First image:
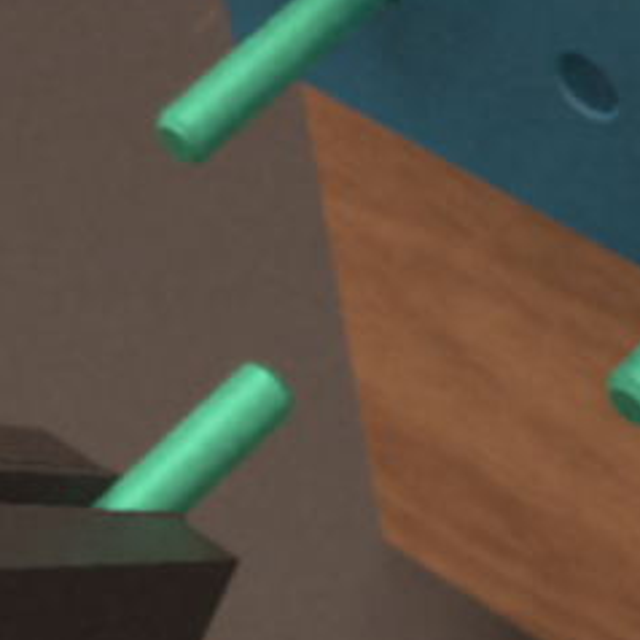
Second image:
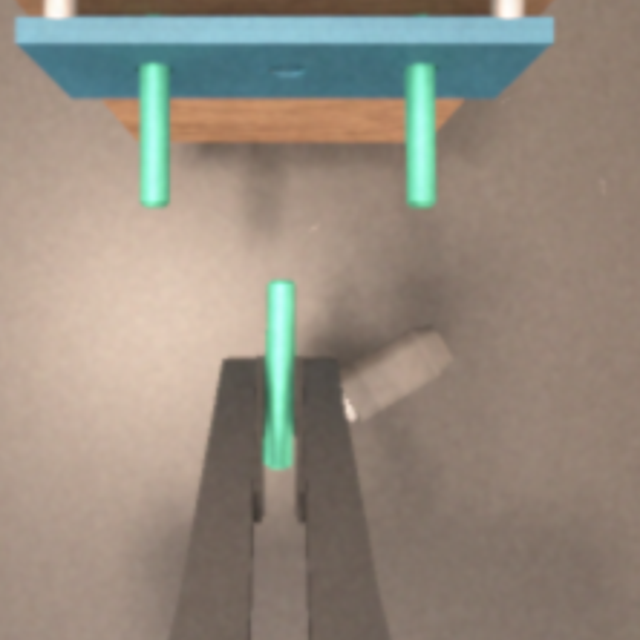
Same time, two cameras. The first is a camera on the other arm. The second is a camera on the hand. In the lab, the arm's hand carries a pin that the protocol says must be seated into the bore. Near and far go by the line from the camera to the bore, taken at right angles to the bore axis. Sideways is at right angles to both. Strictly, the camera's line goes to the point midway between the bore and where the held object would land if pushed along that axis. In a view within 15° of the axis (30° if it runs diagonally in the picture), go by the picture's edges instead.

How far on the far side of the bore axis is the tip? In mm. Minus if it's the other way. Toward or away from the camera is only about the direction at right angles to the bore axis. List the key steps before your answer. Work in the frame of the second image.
The second image: tip at (281, 279), bore at (287, 70)
The first image: tip at (273, 384), bore at (585, 86)
Let g be the gap along the axis, d the offset away from the second image's camera, and s the offset to the right in the second image
s ≈ -1.1 mm
In the second image it looks 34.9 mm out along the axis: 0.96 g + 0.29 d = 34.9
In the first image it looks 0.3 mm across the axis (down is positive): 0.56 d + 0.83 s = 0.3
Solving: g = 35.7 mm, d = 2.2 mm
Answer: 2.2

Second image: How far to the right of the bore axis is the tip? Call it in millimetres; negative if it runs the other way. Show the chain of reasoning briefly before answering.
Tip at (281, 279), bore at (287, 70)
Gap along the axis ≈ 35.8 mm
Pushed straight in, it lands at (281, 73)
Its miss has a component of 6.4 px to the left
Scale that way ≈ 5.82 px/mm
Offset = 6.4 / 5.82 = 1.1 mm
Answer: -1.1

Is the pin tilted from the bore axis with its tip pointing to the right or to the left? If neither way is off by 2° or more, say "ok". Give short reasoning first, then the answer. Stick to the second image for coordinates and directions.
Tip at (281, 279)
30 mm back along its center line: (278, 453)
If it were straight, that would be at (281, 453)
The difference has a component of 3.3 px to the left
At about 5.82 px/mm, that's 3.3 / 5.82 = 0.6 mm
Its tail end leans asin(0.6 / 30) = 1° that way, so its tip points to the right
Answer: ok

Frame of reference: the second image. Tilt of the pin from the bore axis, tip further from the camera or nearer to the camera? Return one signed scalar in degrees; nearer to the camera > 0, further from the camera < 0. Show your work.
If it were straight, the pin would be seen about 88° from end-on
It's seen about 89° from end-on
Its tail end leans 89 - 88 = 1° further from the camera, so its tip points nearer to the camera
Answer: 1
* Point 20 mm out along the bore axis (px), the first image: (420, 241)
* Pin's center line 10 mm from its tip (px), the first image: (180, 471)
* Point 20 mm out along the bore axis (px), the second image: (287, 186)
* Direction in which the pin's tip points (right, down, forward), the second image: [0.02, -1.00, 0.00]
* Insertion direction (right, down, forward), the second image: [0.00, -1.00, 0.02]
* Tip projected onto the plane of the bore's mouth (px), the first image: (576, 99)
